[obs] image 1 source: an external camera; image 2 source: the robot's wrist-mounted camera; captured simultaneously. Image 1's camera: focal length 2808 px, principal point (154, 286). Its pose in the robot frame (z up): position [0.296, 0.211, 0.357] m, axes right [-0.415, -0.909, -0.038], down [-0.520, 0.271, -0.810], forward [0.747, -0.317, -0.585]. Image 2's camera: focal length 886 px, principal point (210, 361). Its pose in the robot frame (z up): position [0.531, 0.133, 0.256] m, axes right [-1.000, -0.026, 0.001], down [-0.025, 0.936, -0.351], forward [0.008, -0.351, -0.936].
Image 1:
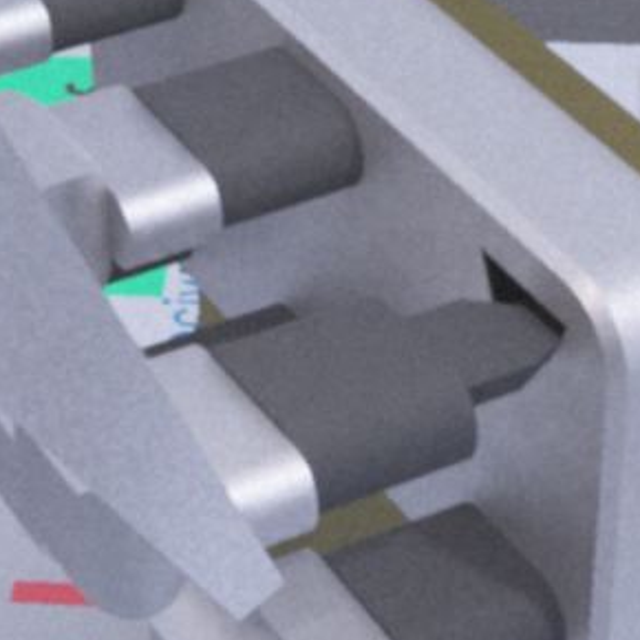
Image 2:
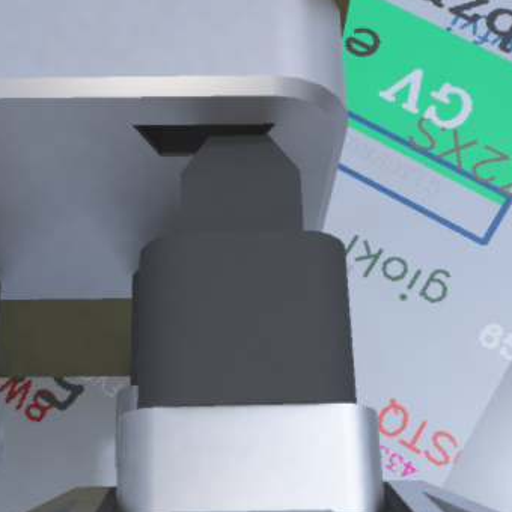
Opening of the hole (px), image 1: (521, 311)
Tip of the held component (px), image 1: (542, 332)
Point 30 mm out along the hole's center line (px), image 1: (309, 385)
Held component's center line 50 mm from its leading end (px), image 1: (177, 461)
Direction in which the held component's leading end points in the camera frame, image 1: [0.89, -0.29, 0.35]
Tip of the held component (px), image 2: (239, 141)
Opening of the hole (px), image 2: (204, 140)
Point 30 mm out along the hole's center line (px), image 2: (206, 339)
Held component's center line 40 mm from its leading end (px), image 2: (247, 415)
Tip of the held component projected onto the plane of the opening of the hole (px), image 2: (238, 140)
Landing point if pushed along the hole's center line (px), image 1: (543, 332)

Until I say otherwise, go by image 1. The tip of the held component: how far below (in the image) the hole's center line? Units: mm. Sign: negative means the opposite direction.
3.3

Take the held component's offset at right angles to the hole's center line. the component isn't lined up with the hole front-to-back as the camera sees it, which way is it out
forward, toward the camera

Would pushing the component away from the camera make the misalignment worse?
No

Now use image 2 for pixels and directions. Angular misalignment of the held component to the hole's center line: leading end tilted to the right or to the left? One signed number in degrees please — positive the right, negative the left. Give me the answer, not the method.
0
